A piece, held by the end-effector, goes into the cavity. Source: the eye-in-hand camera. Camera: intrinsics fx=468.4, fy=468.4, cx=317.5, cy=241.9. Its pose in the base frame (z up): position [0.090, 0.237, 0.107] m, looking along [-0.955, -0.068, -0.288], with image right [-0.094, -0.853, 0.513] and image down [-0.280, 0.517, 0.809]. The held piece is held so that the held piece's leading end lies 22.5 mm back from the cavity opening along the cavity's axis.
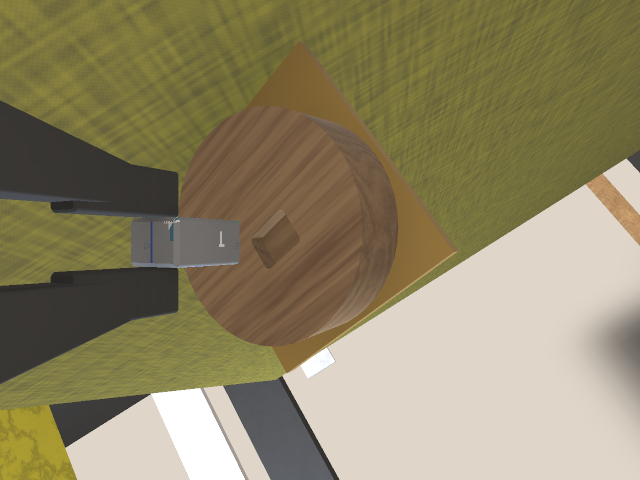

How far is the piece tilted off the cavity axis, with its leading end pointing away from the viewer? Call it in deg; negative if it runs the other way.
5
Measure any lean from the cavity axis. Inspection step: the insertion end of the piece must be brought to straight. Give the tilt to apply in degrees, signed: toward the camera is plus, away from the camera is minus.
5°
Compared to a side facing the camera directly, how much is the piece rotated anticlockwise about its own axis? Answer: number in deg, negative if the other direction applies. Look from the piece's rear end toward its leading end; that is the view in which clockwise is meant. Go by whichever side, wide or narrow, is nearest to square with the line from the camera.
0
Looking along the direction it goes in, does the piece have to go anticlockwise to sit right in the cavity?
Yes
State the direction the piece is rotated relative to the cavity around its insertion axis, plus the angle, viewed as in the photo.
clockwise, 36°
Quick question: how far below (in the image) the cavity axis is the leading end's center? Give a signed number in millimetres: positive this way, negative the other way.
-0.6
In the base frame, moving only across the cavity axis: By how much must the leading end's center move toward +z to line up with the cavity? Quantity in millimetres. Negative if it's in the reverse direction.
1.0
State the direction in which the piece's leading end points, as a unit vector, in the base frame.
[-0.88, -0.48, 0.00]
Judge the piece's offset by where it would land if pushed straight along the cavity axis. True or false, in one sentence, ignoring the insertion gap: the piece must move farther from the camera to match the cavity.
False, it must not move farther from the camera.
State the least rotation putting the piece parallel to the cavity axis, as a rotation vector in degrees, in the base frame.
[0, 0, 6]
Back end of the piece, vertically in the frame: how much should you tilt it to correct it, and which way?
3°, down
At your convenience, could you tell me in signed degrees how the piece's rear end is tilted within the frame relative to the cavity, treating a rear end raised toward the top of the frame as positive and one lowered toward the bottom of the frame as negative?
+3°
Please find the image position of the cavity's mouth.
(274, 239)
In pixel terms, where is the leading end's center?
(218, 242)
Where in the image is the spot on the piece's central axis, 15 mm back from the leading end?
(176, 242)
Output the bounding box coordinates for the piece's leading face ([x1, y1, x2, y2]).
[199, 224, 239, 260]
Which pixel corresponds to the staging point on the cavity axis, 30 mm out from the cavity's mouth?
(199, 246)
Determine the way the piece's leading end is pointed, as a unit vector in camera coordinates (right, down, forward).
[0.49, 0.00, 0.87]
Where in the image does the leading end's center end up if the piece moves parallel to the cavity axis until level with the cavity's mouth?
(272, 238)
